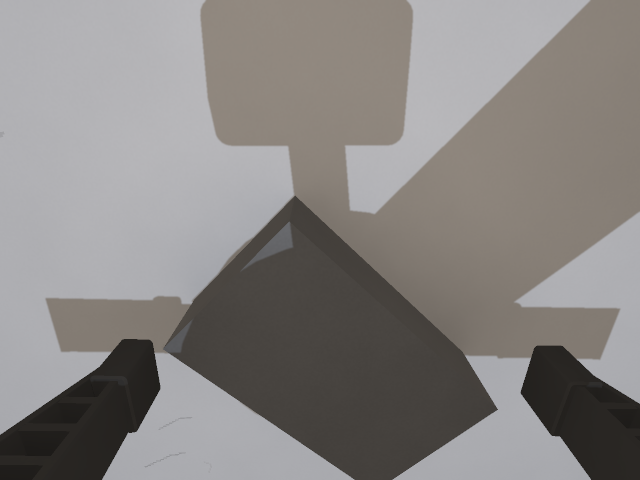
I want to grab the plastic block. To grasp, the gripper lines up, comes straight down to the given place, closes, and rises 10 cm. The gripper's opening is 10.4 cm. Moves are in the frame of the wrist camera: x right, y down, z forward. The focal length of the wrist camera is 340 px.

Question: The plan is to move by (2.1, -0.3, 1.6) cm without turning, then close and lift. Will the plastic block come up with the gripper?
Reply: No.
